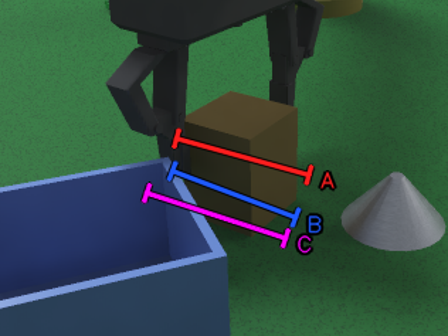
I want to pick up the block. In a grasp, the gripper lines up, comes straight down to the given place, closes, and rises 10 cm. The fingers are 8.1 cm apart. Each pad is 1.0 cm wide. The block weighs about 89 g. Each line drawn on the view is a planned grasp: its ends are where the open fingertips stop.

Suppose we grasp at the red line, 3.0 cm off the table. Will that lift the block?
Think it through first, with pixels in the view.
Open fingertips: [176, 138] and [308, 174]
Way in: clear.
The fingers overlap it by 2.5 cm from their tips.
Width at the pads: 4.1 cm
Once gripped, the pads press on it head-on.
Weight: about 89 g
Center of mass: [240, 161], 0.1 cm horizontally from the middle of where it's gripped
The pads can hold that.
Answer: Yes.
